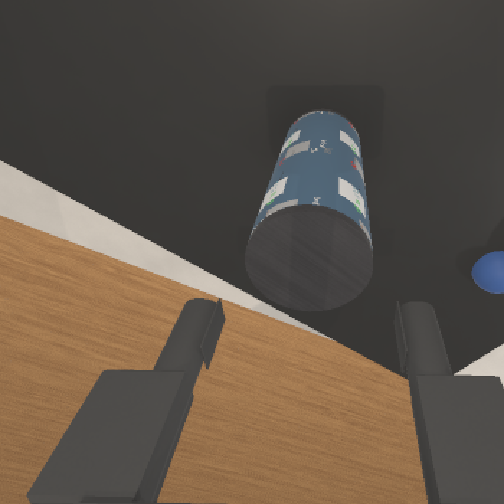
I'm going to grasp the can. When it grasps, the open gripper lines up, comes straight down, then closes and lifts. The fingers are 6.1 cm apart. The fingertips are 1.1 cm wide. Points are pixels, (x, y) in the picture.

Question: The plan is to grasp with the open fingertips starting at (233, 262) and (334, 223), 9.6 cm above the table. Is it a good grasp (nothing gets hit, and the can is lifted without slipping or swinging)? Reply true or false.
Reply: false
